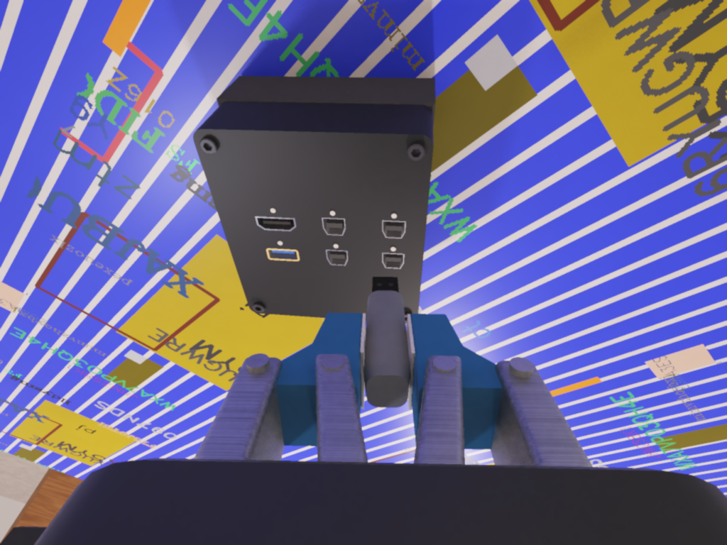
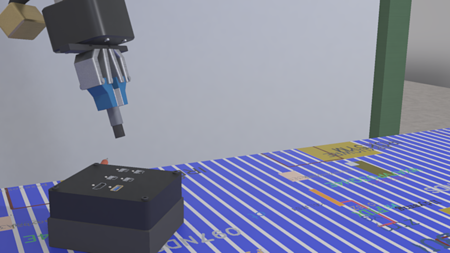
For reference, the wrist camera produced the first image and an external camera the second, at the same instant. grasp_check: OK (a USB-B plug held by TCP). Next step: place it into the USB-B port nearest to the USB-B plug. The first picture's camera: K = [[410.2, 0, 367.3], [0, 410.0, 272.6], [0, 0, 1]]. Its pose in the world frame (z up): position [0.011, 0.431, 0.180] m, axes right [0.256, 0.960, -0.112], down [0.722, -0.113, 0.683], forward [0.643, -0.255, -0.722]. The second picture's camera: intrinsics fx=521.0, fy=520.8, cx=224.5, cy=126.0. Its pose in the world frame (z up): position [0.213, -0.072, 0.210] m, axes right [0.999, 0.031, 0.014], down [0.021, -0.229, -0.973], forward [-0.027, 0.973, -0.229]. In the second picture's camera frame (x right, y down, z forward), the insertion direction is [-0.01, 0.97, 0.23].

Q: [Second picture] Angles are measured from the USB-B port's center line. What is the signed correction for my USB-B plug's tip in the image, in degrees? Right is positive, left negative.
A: -13°
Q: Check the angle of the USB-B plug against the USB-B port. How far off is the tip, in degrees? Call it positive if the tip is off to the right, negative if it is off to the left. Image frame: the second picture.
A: +13°
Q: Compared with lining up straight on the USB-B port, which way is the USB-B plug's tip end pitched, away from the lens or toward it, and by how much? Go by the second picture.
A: Toward the lens, 13°
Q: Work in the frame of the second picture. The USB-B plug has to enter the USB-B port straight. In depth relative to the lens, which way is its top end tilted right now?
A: Away from the lens
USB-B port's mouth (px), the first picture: (393, 229)
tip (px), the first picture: (384, 286)
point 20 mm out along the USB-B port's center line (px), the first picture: (390, 264)
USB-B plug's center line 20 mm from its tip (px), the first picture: (385, 319)
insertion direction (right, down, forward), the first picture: [0.11, -0.68, 0.72]
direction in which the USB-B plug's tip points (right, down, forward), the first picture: [0.03, -0.43, 0.90]
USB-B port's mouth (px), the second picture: (123, 170)
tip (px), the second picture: (120, 137)
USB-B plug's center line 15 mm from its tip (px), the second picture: (116, 121)
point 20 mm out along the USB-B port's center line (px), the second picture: (123, 150)
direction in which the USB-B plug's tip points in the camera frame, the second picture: [0.26, 0.96, 0.06]
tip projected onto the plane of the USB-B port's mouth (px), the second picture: (121, 170)
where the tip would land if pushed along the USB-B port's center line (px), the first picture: (391, 225)
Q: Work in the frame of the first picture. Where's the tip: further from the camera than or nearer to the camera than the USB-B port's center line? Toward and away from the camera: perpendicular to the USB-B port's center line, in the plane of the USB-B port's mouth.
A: nearer
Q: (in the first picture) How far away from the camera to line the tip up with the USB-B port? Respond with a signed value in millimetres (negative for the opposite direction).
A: 2
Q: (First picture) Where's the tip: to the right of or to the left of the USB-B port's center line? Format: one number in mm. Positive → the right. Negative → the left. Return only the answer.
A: -1
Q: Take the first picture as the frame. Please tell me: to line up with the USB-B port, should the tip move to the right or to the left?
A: right
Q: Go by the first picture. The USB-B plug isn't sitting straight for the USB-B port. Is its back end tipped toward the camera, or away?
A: Toward
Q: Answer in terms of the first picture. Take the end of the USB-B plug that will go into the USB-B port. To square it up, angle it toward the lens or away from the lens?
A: Toward the lens
